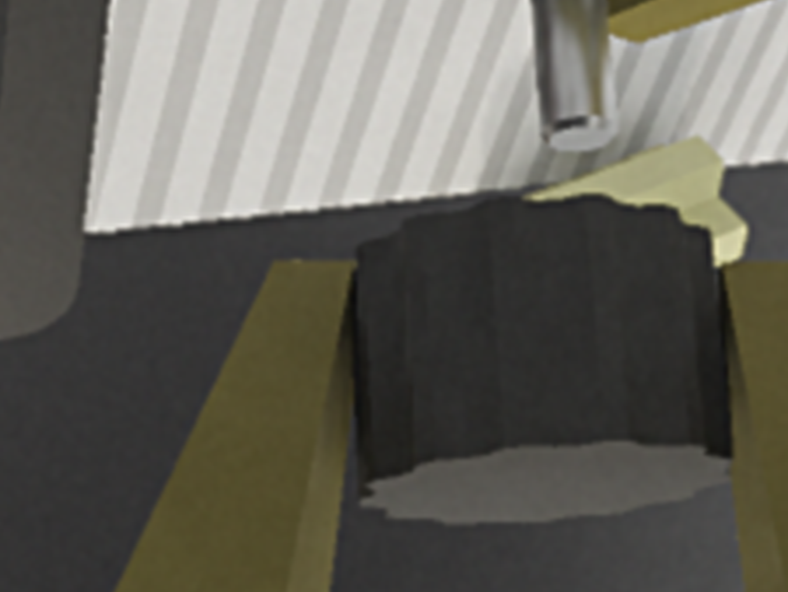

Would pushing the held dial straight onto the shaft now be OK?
Not yet. Move the held dial 4 mm to the right. Then slide it straight on.
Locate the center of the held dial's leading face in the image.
[531, 259]
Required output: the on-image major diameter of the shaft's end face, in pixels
62 px
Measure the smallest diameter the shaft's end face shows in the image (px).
24 px
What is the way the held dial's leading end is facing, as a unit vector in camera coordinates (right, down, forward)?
[-0.09, -0.95, 0.30]
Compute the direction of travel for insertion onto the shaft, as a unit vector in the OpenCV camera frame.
[-0.08, -0.95, 0.30]
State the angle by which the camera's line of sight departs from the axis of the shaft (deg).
68°
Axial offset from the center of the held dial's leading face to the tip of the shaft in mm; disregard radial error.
9 mm
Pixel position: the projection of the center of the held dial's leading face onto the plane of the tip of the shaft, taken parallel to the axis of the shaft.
[523, 143]
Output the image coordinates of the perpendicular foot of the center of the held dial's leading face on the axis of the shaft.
[590, 255]
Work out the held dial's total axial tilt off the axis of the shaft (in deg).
0°
